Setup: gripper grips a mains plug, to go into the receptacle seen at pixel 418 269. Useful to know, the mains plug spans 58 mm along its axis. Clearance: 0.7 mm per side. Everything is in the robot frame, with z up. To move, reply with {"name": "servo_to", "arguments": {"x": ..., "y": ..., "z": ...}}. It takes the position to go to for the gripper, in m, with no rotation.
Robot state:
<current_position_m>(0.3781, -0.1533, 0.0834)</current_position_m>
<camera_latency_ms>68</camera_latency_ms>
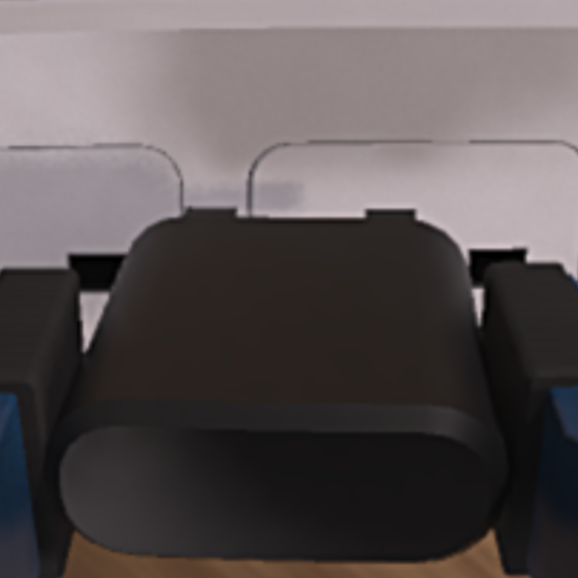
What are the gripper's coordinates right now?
(0.3781, -0.1533, 0.0834)
